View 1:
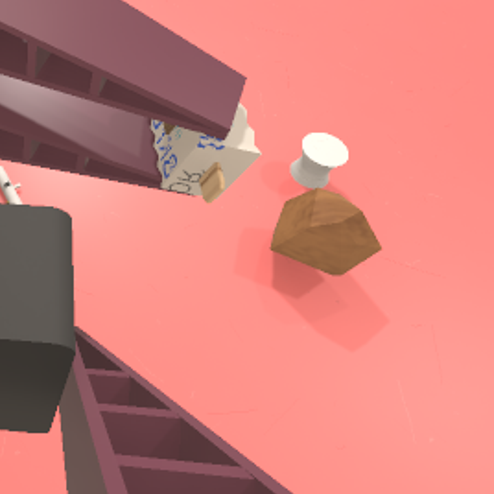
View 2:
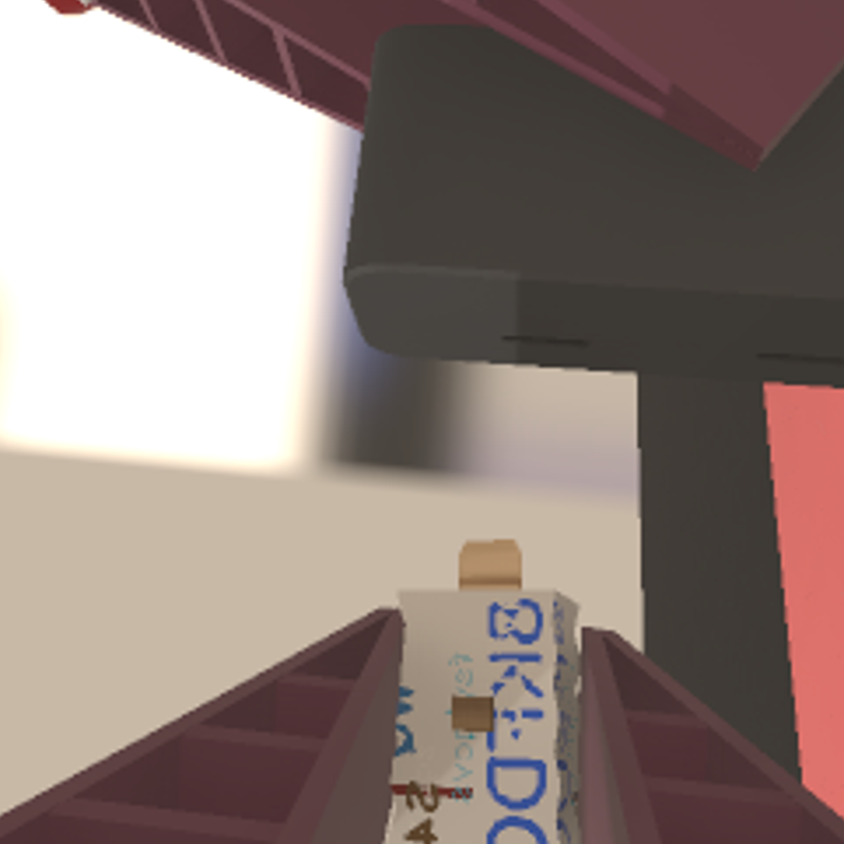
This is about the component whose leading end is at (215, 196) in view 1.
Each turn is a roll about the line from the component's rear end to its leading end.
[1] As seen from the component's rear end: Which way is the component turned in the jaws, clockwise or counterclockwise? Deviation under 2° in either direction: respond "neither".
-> Counterclockwise
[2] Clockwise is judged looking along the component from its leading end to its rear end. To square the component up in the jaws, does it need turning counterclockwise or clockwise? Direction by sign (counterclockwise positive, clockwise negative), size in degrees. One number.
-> +14.5
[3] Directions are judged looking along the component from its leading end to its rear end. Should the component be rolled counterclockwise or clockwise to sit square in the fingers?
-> Counterclockwise
